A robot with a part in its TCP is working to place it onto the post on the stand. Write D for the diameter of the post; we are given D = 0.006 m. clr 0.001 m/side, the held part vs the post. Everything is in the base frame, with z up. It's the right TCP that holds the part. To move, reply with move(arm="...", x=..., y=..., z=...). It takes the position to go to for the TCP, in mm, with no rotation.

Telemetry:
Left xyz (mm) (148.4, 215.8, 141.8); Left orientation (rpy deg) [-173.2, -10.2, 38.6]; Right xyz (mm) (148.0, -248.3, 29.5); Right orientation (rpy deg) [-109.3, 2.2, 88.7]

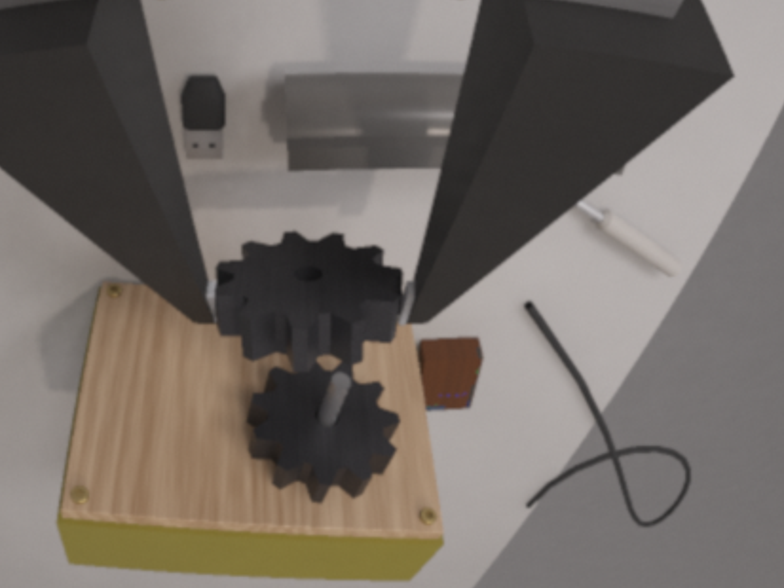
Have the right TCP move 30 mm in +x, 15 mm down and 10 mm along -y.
move(arm="right", x=178.0, y=-258.3, z=14.5)
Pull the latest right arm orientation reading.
[-109.3, 2.2, 88.7]
